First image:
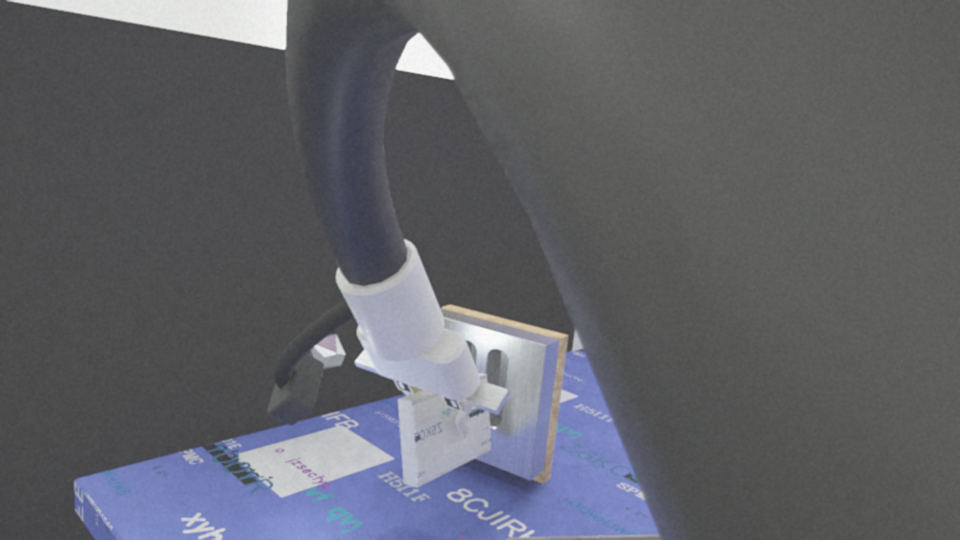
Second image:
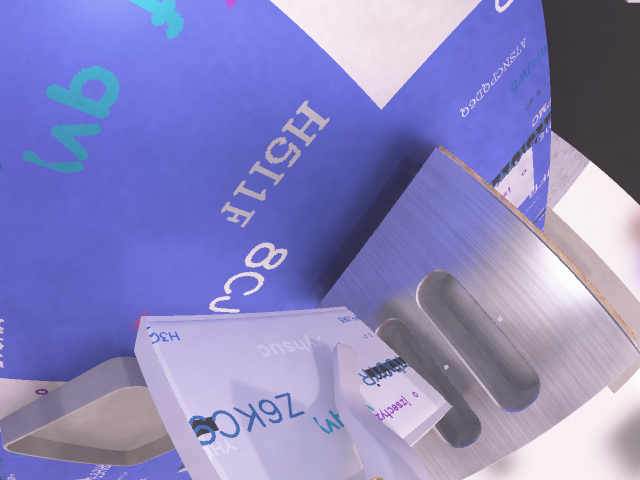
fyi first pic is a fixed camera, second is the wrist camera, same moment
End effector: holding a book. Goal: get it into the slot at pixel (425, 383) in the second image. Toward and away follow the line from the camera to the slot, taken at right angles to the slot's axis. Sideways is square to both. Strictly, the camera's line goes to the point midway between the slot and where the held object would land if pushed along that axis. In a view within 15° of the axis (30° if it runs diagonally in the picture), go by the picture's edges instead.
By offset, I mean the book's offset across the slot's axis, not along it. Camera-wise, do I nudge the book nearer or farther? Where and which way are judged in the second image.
nearer

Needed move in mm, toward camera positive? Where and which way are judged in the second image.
2.4 mm

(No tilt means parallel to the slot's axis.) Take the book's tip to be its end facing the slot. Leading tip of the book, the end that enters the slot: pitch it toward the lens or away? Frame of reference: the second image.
Toward the lens

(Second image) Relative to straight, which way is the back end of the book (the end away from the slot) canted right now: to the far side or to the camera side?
Camera side

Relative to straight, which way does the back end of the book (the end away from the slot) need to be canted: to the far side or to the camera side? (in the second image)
Far side

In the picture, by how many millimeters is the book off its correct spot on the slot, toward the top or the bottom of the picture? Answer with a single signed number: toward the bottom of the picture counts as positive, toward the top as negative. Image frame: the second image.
-16.4 mm

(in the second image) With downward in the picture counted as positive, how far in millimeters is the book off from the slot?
-16.4 mm

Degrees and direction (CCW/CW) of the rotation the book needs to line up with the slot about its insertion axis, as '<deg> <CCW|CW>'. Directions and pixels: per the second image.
11.1 CW

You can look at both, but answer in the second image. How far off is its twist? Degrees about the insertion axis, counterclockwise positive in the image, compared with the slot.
+11.1

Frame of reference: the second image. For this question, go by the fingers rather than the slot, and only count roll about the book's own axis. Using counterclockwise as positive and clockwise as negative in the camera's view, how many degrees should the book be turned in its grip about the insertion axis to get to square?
-11.1°

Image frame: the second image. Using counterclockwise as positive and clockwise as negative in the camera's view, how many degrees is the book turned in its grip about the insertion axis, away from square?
+11.1°
